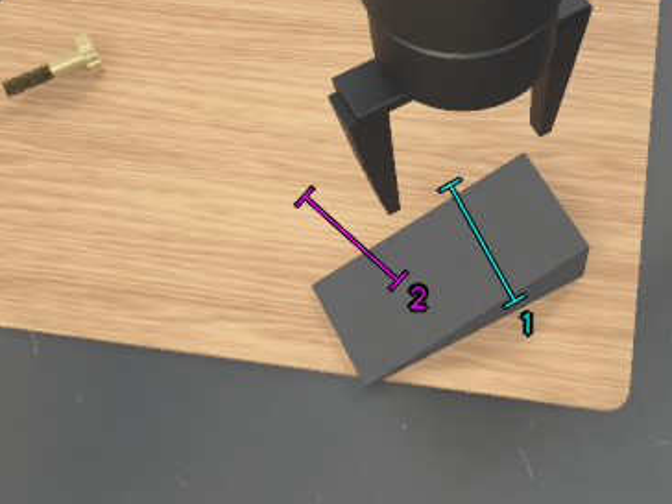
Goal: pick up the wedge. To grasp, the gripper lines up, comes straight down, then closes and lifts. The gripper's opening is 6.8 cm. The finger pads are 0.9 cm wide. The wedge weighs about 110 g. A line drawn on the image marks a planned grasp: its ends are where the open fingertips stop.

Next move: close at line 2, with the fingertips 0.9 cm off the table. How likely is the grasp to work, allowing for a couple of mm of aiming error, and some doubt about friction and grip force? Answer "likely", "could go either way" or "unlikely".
unlikely
